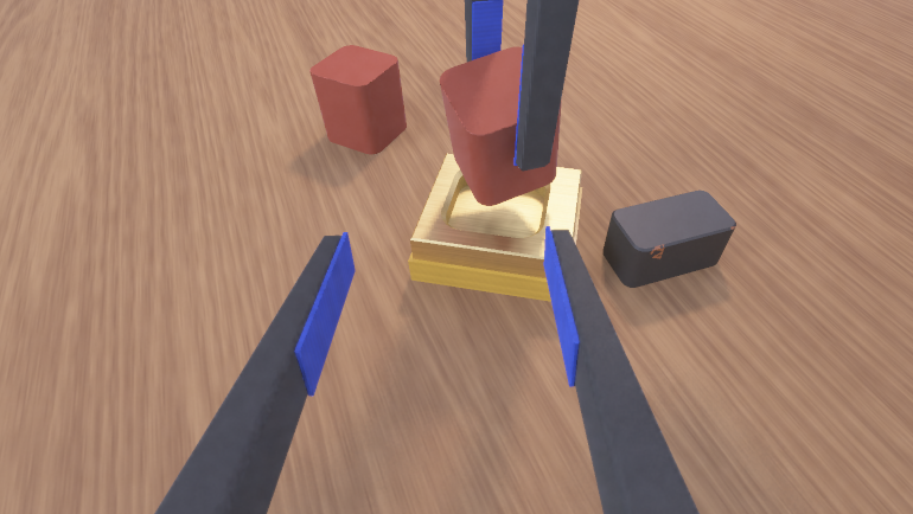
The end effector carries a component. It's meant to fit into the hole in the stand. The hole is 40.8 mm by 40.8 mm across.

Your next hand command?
Swing the component's top 4° to the right and 13° away from the viewer, pivoting on its leading end. Roll it 34° clockwise, as seen from its top. Shift the component 0.003 m to the left and 0.007 m toward the viewer. Then slide it straight in.
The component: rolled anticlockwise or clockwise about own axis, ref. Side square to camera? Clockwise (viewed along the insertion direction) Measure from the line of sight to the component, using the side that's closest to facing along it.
Anticlockwise
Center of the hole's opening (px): x=497, y=198
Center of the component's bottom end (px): x=504, y=164
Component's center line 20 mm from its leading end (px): x=502, y=131
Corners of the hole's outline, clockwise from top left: x=462, y=165, x=548, y=176, x=537, y=237, x=440, y=223
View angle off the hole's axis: 49°
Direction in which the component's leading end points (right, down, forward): [0.06, 0.48, 0.88]
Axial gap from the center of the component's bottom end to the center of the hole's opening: 0.014 m
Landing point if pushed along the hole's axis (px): x=503, y=189
